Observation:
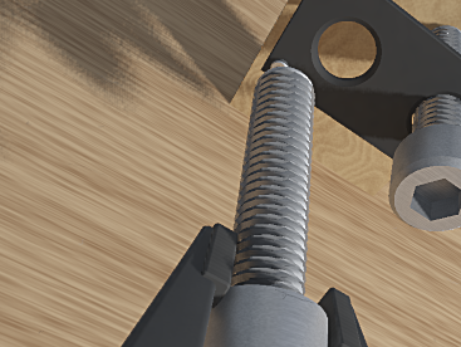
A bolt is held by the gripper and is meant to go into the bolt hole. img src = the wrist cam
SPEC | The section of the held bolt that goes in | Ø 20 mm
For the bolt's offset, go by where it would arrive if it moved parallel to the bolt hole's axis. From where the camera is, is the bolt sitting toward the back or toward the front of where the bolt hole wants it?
back
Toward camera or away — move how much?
5.9 mm toward the camera.
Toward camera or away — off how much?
5.9 mm away from the camera.
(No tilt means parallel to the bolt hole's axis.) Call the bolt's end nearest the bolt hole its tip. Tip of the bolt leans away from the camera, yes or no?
No
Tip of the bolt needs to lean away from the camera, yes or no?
Yes
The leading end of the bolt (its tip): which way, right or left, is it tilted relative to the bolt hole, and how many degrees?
Left, 10°
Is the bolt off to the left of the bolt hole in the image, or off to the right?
It's off to the left.
